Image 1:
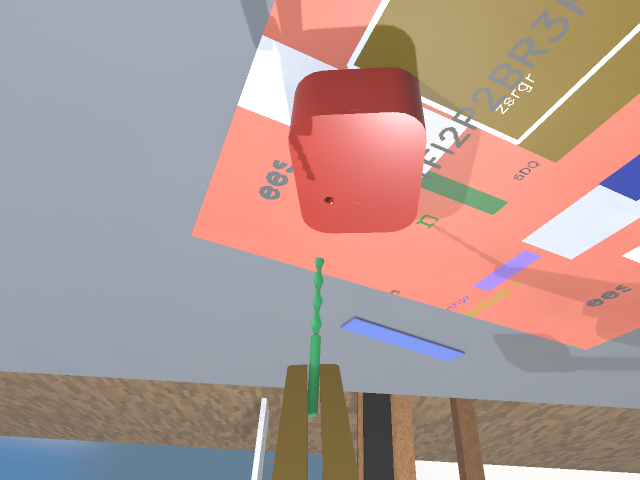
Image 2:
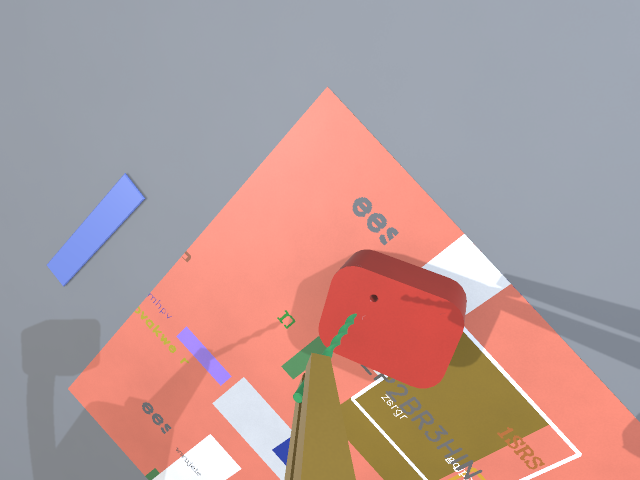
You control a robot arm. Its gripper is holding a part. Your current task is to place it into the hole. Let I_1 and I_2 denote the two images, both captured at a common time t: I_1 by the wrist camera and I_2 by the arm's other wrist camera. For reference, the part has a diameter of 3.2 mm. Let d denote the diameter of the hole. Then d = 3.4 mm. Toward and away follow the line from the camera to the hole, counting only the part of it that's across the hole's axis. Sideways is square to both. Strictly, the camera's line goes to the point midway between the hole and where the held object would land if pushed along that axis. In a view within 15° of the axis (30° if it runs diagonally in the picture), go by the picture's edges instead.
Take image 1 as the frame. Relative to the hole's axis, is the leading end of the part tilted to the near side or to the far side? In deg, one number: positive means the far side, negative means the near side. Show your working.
Leading end at (319,258)
50 mm back along its center line: (312,405)
If it were straight, that would be at (310,404)
The difference has a component of 0.9 px to the far side
At about 1.1 px/mm, that's 0.9 / 1.1 = 0.8 mm
Its tail end leans asin(0.8 / 50) = 1° that way, so its leading end points to the near side
Answer: -1
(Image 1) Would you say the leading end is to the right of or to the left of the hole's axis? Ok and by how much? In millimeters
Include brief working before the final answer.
Leading end at (319,258), hole at (329,200)
Gap along the axis ≈ 25.0 mm
Pushed straight in, it lands at (323,205)
Its miss has a component of 5.8 px left
Scale that way ≈ 2.63 px/mm
Offset = 5.8 / 2.63 = 2.2 mm
Answer: left, 2.2 mm
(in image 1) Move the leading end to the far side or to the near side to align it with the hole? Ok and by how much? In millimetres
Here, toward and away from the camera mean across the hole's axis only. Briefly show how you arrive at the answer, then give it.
Image 1: leading end at (319,258), hole at (329,200)
Image 2: leading end at (353,316), hole at (373,298)
Let g be the gap along the axis, d the offset away from image 1's camera, and s the offset to the right in image 1
s ≈ -2.2 mm
In image 1 it looks 20.4 mm out along the axis: 0.74 g + 0.68 d + 0.01 s = 20.4
In image 2 it looks -3.1 mm across the axis (right is positive): -1.0 d + 0.07 s = -3.1
Solving: g = 24.9 mm, d = 2.9 mm
Answer: near side, 2.9 mm
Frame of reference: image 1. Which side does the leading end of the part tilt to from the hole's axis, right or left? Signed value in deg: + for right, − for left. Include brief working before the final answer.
Leading end at (319,258)
50 mm back along its center line: (312,405)
If it were straight, that would be at (310,404)
The difference has a component of 1.6 px right
At about 3.56 px/mm, that's 1.6 / 3.56 = 0.4 mm
Its tail end leans asin(0.4 / 50) = 0° that way
Answer: 0
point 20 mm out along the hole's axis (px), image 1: (327,242)
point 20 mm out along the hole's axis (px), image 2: (362,318)
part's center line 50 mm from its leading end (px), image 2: (301,392)
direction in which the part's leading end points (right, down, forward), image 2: [0.35, -0.27, 0.90]
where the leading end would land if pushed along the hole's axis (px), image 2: (369,291)
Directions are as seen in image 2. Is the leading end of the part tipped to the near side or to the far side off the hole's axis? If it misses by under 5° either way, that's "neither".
neither
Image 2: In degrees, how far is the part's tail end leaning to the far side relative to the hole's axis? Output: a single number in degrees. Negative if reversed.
1
